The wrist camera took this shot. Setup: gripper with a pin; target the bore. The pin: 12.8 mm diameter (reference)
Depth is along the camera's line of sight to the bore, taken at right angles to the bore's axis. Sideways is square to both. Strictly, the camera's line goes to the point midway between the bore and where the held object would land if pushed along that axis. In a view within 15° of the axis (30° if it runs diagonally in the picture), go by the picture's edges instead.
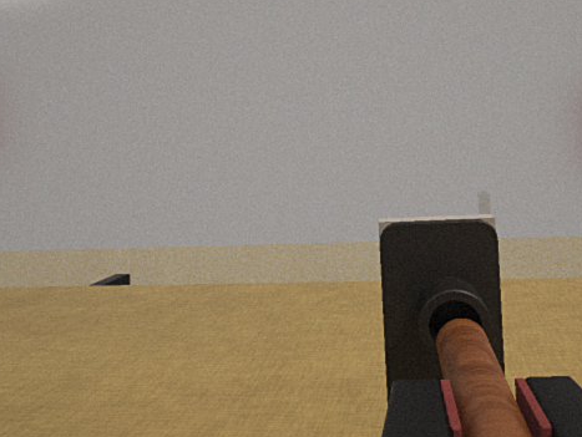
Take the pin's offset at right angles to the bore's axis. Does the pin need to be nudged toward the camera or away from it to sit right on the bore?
Toward it

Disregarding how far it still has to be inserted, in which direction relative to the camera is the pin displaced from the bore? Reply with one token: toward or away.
away

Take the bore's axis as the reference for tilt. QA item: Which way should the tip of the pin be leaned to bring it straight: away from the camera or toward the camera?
The tip should be leaned 3° away from the camera.

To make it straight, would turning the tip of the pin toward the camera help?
No
